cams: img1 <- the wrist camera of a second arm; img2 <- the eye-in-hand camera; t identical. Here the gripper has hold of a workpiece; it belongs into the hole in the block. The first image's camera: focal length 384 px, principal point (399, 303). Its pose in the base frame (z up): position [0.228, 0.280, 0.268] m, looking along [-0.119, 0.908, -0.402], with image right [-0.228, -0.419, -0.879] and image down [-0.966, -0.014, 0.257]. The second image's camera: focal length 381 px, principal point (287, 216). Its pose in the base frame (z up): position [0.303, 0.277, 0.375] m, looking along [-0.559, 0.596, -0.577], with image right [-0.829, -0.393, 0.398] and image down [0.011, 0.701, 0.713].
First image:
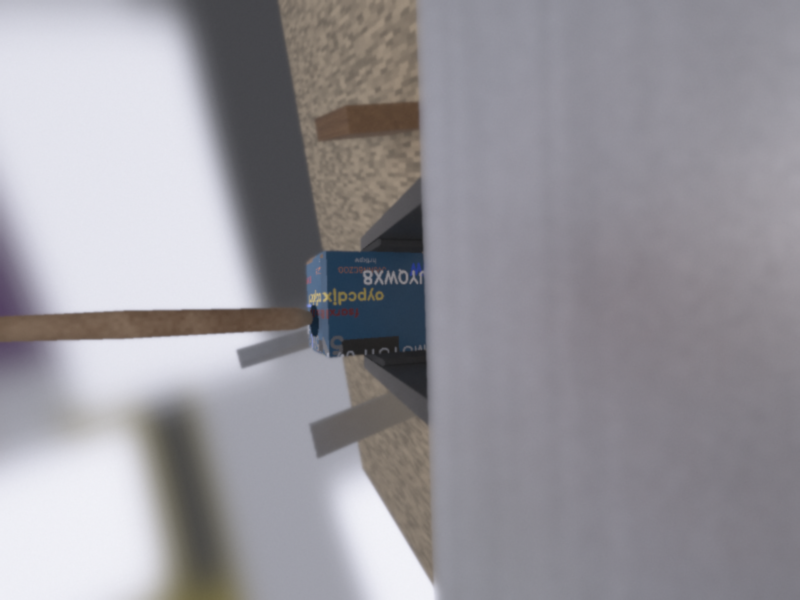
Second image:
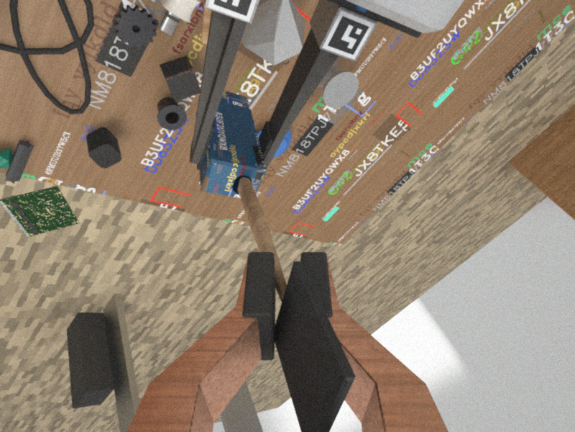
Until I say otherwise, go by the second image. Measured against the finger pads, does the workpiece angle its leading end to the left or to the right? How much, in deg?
left, 15°
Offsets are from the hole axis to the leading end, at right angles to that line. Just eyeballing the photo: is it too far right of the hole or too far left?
It's too far right.
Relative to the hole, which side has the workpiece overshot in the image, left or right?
Right
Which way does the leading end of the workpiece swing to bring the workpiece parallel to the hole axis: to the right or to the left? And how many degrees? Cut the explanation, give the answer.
right, 5°
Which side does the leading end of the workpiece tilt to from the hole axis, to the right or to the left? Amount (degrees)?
left, 5°
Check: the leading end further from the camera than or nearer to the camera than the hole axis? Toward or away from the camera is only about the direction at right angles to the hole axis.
nearer
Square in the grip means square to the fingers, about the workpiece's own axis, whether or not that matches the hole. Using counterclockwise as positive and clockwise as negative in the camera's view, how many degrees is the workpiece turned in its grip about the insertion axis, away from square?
-13°
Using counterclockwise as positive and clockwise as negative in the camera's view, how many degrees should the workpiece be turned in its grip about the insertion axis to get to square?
+13°
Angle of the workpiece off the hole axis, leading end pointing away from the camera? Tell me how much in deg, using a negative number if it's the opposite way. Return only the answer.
12
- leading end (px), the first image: (308, 318)
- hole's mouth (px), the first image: (314, 320)
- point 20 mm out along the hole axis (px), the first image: (235, 324)
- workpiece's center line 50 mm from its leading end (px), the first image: (58, 327)
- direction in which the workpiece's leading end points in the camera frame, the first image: [0.79, -0.01, 0.61]
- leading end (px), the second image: (242, 182)
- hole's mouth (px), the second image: (242, 184)
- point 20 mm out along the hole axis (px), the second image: (247, 213)
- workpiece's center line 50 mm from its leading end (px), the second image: (265, 242)
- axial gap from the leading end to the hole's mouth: 2.2 mm
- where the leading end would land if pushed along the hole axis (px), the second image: (242, 179)
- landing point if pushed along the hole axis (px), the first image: (316, 317)
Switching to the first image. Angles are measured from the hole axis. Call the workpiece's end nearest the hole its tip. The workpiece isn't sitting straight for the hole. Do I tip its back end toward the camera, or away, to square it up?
Away
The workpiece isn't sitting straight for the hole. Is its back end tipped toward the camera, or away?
Toward
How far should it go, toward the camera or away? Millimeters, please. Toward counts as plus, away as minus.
-3.4 mm
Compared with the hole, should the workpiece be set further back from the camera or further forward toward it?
Further back
